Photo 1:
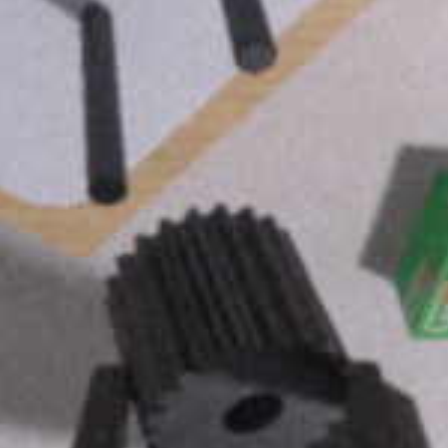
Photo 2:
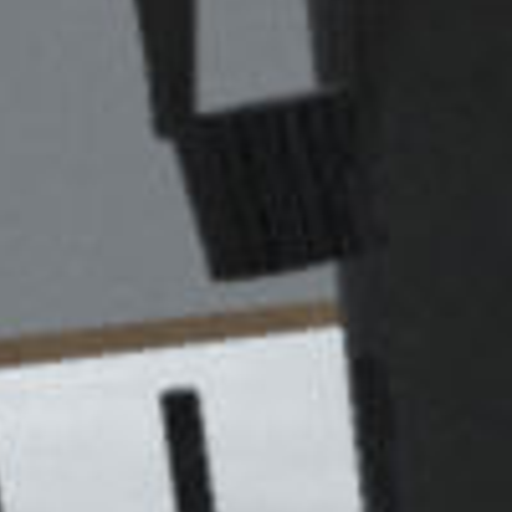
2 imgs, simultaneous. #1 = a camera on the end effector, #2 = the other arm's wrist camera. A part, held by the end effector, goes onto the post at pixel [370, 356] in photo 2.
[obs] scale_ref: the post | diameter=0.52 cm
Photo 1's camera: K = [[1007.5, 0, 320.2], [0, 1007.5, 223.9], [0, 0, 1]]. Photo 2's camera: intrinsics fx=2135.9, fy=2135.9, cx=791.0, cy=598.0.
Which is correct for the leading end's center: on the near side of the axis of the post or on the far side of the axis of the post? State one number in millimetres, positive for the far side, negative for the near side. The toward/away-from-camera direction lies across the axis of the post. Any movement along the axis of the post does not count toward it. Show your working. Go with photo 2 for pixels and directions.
Photo 2: leading end at (299, 260), post at (370, 356)
Photo 1: leading end at (202, 278), post at (107, 194)
Let g be the gap along the axis, d the offset away from photo 2's camera, and s the offset to the right in photo 2
s ≈ -8.0 mm
In photo 2 it looks 13.8 mm out along the axis: 0.98 g + 0.21 d = 13.8
In photo 1 it looks 11.1 mm out along the axis: 0.66 g + 0.68 d + 0.32 s = 11.1
Solving: g = 12.3 mm, d = 8.1 mm
So: 8.1

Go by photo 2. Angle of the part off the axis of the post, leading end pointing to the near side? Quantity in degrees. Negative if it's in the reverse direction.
3

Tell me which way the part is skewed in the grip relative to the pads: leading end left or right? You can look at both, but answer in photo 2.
Right

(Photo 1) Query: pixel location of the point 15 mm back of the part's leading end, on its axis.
(236, 369)

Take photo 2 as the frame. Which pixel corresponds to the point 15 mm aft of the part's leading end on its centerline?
(270, 151)

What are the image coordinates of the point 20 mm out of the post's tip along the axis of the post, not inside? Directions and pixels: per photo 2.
(355, 209)

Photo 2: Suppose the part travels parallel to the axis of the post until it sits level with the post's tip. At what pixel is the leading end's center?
(310, 349)

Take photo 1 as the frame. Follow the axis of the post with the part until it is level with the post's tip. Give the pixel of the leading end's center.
(191, 211)
